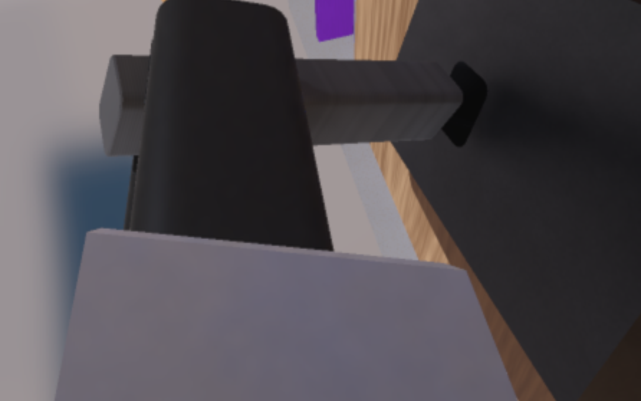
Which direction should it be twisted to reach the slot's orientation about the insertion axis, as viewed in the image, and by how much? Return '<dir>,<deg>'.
counterclockwise,15
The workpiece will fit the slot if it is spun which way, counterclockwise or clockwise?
counterclockwise
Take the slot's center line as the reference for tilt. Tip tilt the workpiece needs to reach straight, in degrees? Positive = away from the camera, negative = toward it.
-14°
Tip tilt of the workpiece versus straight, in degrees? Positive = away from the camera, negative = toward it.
+14°
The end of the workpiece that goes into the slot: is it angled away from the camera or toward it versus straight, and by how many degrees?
Away from the camera, 14°
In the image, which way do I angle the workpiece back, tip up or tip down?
Tip down
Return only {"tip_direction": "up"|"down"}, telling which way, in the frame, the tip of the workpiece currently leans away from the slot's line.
{"tip_direction": "up"}
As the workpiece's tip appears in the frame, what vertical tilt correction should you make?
Tip tilted down
